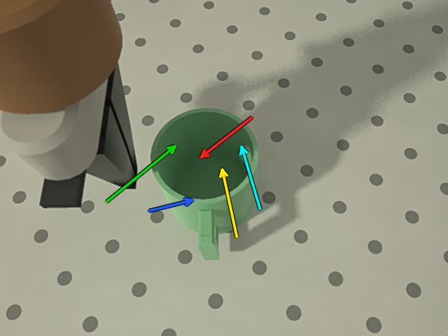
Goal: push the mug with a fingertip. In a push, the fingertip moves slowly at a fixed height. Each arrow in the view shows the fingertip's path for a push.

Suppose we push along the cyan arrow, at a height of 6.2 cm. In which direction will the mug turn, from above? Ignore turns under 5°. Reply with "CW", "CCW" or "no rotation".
CCW
